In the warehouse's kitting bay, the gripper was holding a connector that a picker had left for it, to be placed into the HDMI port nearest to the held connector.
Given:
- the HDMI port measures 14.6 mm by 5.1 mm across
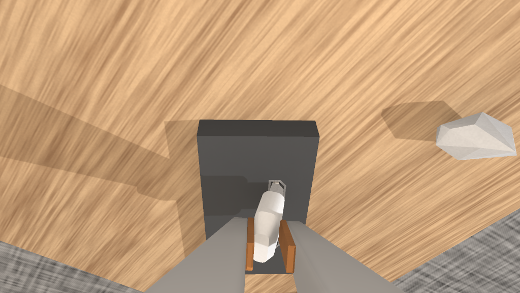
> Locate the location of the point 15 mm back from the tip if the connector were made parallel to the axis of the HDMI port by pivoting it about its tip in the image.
[279, 228]
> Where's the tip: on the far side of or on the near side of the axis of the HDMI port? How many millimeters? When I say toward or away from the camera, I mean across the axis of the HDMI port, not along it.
0.1 mm to the far side
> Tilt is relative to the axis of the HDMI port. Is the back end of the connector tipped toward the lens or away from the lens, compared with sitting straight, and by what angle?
Toward the lens, 8°
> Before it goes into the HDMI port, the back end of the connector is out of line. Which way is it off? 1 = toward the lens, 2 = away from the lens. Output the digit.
1
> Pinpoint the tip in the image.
[276, 198]
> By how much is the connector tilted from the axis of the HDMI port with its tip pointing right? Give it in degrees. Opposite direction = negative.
+15
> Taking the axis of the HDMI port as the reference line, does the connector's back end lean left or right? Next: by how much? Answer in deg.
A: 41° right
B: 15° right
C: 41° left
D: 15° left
D
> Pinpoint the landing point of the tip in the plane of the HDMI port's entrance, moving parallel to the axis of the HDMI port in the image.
[276, 195]
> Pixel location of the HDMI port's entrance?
[276, 195]
